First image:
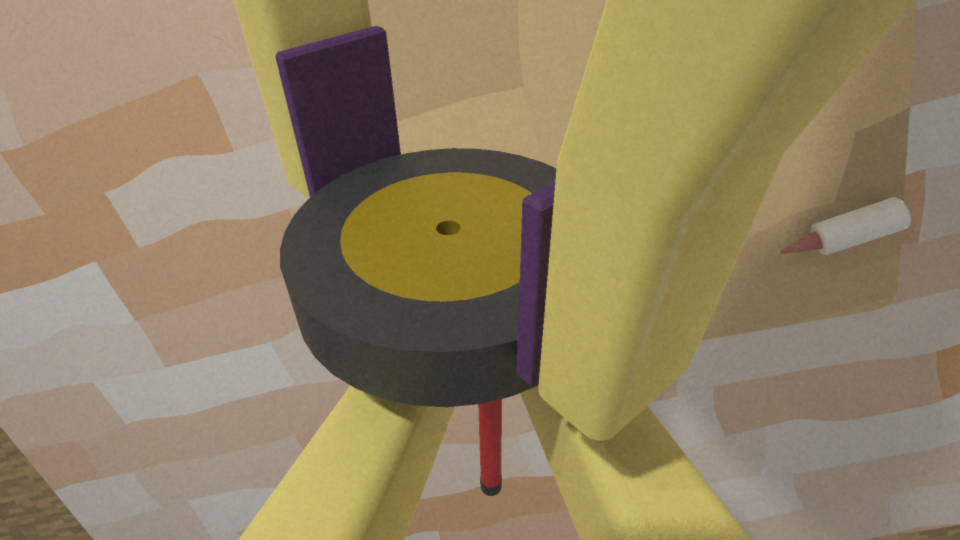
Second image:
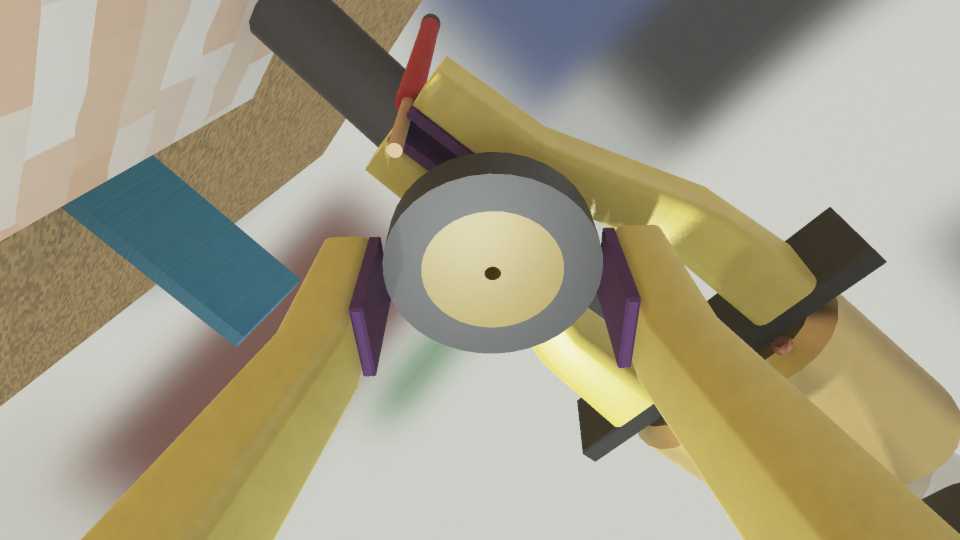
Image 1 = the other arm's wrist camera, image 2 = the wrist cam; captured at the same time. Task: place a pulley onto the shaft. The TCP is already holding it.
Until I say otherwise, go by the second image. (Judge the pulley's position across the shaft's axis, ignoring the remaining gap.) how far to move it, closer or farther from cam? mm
closer, 20 mm
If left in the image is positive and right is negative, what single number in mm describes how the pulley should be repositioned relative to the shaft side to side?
+21 mm
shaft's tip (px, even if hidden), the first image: (487, 181)
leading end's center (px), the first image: (452, 284)
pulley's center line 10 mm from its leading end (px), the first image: (448, 229)
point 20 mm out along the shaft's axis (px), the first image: (485, 74)
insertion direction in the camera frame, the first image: [0.02, 0.77, 0.64]
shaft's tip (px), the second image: (394, 150)
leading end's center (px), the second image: (491, 245)
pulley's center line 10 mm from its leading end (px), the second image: (492, 272)
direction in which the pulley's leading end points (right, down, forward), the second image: [0.00, -0.57, 0.82]
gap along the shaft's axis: 0 mm
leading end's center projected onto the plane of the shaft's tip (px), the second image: (491, 245)
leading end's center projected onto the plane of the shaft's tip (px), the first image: (452, 285)
